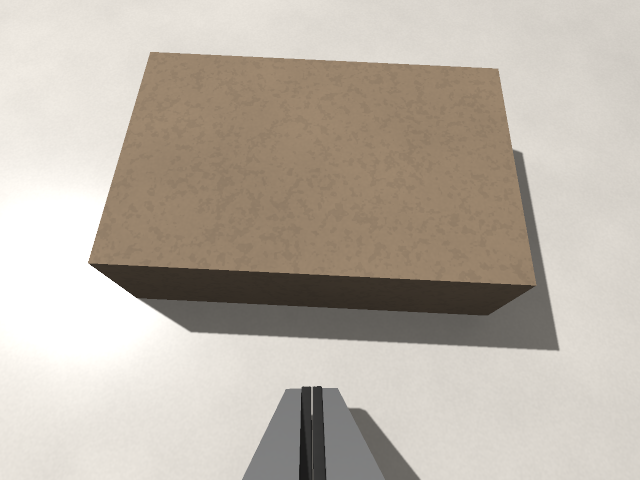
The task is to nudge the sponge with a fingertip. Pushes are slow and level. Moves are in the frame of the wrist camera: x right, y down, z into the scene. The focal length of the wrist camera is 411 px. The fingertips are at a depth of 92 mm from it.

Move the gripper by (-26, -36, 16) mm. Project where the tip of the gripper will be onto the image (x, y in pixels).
(215, 241)

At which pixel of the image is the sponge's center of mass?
(317, 183)

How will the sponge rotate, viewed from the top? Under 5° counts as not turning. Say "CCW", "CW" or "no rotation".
CW

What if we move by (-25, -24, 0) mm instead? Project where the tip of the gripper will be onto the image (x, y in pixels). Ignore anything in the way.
(201, 297)
